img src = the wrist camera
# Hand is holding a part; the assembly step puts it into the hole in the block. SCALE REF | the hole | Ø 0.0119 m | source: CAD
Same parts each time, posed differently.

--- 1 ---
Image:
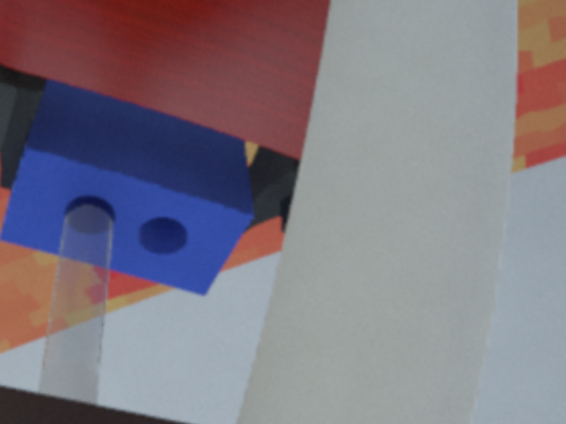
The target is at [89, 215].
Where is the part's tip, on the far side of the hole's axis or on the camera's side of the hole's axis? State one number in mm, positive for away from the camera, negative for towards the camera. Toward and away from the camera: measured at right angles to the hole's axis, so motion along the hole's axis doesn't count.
0.0
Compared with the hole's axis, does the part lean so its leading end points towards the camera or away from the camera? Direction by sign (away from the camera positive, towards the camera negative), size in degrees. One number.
0

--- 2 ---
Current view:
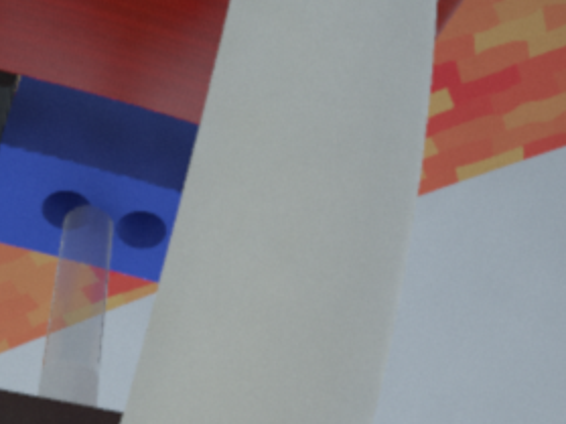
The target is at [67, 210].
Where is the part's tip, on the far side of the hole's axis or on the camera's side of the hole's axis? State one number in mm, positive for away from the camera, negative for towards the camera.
0.8
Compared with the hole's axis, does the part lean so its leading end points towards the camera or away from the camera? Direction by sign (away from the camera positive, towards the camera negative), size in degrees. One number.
0

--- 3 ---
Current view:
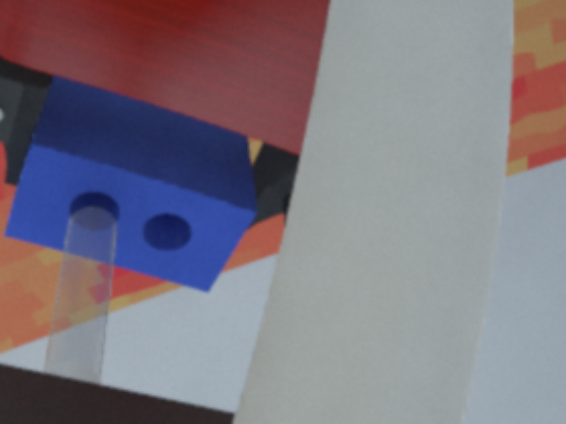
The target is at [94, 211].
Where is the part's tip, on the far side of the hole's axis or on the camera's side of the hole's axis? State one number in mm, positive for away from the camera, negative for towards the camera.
0.0
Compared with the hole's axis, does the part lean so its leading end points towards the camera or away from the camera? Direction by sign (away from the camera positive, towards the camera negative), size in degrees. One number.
0

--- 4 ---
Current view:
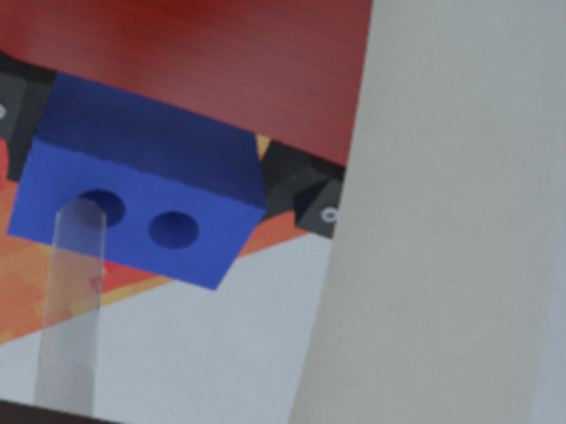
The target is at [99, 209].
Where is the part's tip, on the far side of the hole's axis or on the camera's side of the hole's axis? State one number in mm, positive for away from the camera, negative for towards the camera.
1.6
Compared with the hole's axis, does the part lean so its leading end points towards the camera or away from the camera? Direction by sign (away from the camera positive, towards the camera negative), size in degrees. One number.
-1

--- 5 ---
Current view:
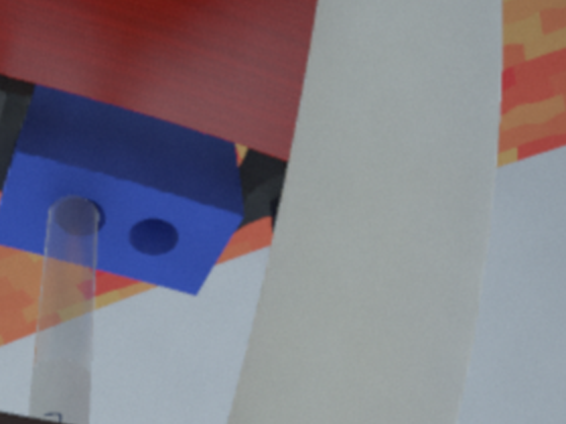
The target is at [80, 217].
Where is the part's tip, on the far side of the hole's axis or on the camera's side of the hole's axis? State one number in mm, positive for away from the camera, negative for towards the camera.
-3.4
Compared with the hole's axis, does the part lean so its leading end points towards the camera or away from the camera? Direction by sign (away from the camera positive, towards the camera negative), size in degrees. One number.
-2

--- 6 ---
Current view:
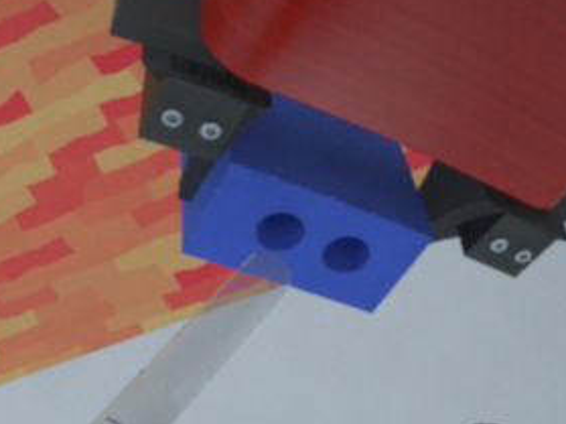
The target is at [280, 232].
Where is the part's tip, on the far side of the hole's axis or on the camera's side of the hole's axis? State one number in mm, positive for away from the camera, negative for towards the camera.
0.7
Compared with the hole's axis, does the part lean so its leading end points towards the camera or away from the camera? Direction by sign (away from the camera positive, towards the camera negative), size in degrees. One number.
11

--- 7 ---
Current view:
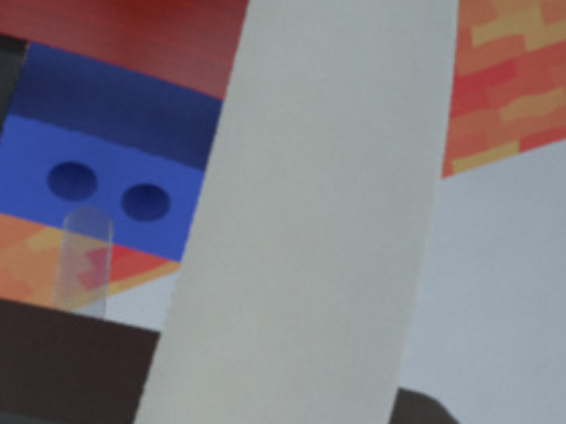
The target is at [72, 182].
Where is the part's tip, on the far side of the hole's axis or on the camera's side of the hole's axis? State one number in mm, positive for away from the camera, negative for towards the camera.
5.2
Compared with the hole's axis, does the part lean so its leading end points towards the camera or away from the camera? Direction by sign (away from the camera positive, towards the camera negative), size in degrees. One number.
0

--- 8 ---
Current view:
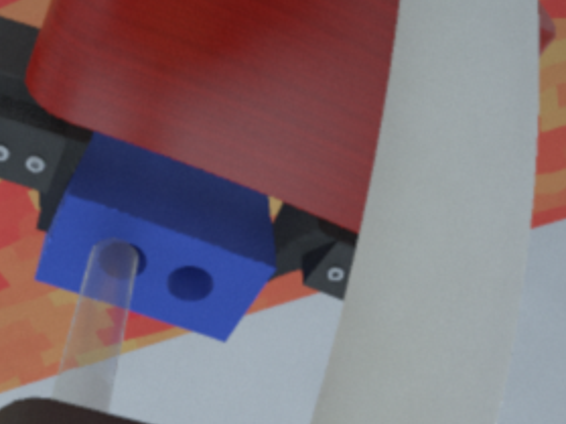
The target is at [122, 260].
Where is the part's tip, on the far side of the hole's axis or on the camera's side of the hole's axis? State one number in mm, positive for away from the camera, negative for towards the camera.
-5.4
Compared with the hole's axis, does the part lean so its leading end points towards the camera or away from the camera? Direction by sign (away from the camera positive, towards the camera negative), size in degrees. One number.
5
